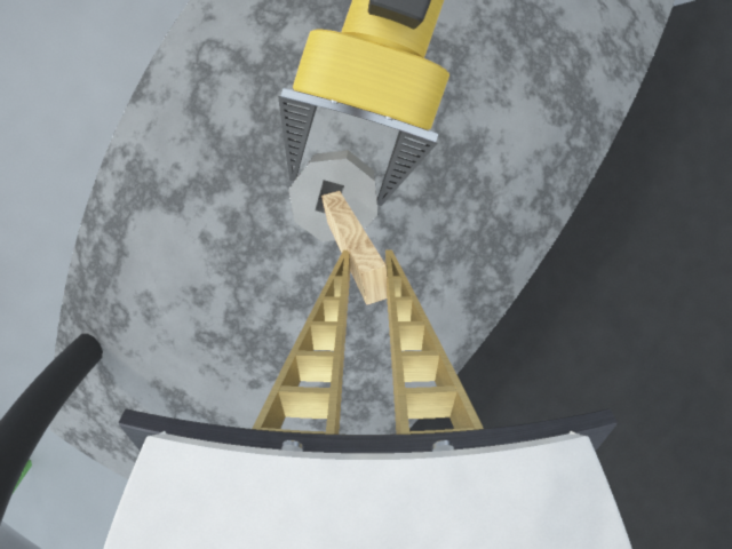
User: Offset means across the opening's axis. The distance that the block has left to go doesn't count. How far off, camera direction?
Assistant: 1.5 mm too close to the camera.
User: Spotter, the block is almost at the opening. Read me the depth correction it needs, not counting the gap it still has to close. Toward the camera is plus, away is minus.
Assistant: -1.5 mm
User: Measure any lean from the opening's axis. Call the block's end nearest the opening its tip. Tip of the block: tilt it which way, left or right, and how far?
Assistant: 20° to the right
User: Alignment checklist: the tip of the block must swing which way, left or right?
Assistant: right
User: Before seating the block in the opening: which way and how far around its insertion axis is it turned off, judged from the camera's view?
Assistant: counterclockwise 26°
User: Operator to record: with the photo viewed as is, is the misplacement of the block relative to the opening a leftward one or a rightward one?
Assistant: Rightward
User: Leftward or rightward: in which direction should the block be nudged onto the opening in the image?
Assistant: Leftward
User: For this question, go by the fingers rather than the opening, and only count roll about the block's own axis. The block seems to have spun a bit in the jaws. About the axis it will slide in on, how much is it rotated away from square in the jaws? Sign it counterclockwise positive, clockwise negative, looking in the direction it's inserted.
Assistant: 7°
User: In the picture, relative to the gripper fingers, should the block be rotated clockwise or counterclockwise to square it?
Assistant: It should be rotated clockwise.
